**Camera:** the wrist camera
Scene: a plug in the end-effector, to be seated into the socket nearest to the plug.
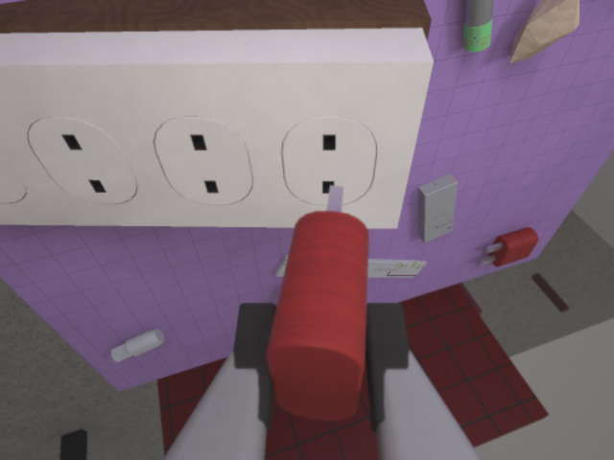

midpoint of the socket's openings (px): (328, 166)
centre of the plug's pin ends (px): (335, 218)
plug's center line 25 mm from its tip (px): (327, 281)
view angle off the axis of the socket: 40°
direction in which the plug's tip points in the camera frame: [0.14, -0.72, 0.68]
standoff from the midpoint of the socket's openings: 30 mm
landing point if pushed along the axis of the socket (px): (335, 157)
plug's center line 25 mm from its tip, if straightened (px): (336, 285)
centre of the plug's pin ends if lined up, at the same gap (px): (328, 227)
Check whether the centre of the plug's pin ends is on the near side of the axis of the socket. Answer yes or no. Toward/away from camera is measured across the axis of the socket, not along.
yes
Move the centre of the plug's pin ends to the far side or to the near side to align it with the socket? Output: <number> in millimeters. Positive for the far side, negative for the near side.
+4
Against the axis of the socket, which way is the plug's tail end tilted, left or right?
left
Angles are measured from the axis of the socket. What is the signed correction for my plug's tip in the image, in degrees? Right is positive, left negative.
-5°
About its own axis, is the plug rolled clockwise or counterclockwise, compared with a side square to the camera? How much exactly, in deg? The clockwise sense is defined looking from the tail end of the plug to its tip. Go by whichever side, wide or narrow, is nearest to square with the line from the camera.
counterclockwise, 3°
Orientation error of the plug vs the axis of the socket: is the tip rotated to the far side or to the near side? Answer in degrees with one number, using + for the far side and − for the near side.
+3
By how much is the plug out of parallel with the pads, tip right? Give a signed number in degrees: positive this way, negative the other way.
+7
